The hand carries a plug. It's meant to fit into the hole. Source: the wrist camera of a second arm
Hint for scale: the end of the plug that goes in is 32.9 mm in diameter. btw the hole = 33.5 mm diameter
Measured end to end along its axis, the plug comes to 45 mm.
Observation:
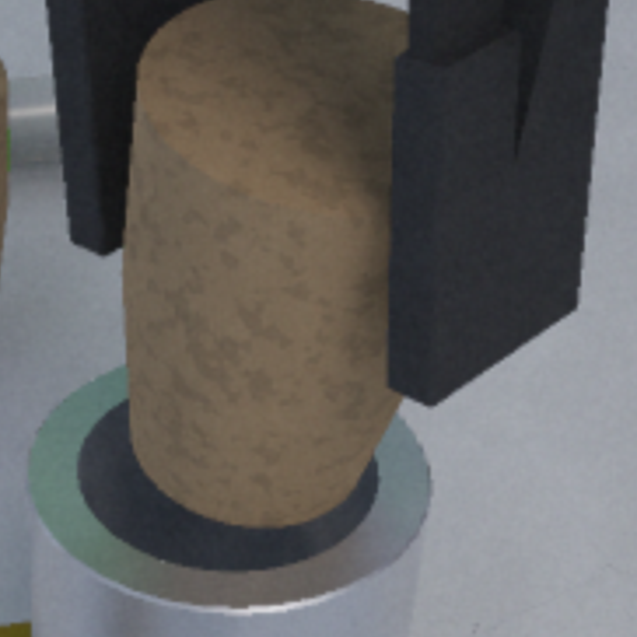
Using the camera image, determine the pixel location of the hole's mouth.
[227, 468]
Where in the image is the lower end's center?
[247, 439]
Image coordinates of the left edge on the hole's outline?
[77, 460]
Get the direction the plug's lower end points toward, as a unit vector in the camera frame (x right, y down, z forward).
[-0.08, 0.64, 0.76]
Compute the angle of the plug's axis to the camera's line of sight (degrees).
45
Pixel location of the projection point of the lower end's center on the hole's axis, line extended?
[228, 447]
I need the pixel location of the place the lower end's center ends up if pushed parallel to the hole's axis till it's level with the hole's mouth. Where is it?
[246, 459]
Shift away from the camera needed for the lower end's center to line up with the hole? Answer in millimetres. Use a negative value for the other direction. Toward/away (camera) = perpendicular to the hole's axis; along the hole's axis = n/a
-2
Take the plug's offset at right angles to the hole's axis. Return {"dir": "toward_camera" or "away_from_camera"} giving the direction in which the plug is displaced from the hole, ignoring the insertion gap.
{"dir": "away_from_camera"}
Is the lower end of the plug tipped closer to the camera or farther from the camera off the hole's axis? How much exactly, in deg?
6 degrees farther
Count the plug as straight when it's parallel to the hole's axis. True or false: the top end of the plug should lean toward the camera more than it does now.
False
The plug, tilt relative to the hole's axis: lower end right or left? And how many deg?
7 degrees left
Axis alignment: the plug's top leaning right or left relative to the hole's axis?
right
